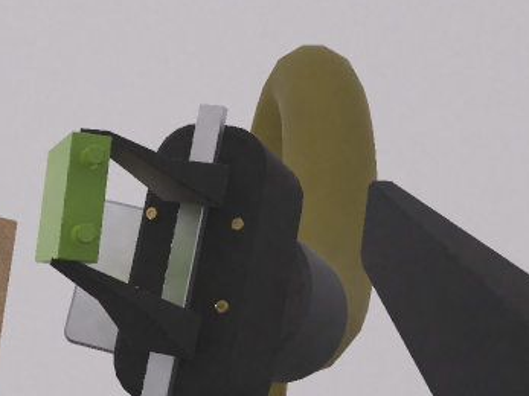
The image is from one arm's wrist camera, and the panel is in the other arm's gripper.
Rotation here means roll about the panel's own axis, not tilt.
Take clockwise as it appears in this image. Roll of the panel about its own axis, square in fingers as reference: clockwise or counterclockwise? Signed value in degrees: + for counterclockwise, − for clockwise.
6.4
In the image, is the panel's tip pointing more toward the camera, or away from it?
toward
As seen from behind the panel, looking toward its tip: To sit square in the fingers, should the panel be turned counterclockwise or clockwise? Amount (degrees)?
counterclockwise, 6.4 degrees
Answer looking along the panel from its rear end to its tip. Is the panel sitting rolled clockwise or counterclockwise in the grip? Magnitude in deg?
clockwise, 6.4 degrees
